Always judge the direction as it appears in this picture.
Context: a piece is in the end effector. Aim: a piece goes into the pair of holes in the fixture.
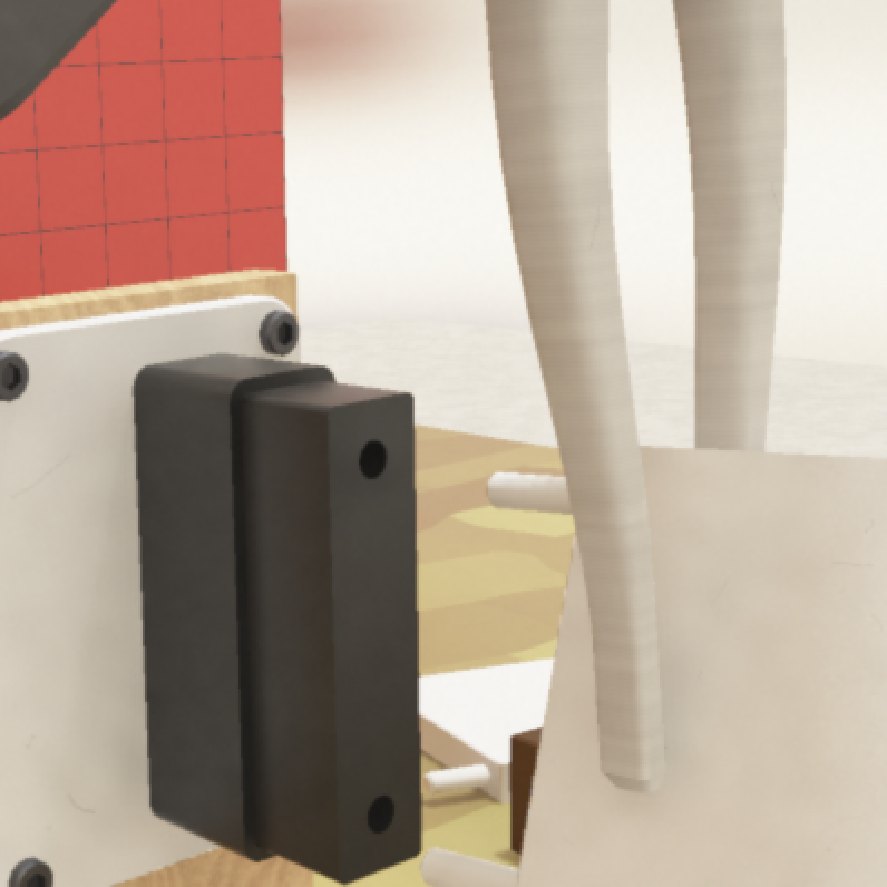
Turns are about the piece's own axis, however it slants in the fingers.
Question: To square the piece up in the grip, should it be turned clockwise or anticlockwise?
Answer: Anticlockwise

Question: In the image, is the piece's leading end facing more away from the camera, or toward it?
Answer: Away

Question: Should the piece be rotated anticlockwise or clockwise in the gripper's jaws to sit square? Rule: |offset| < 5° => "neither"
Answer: Anticlockwise
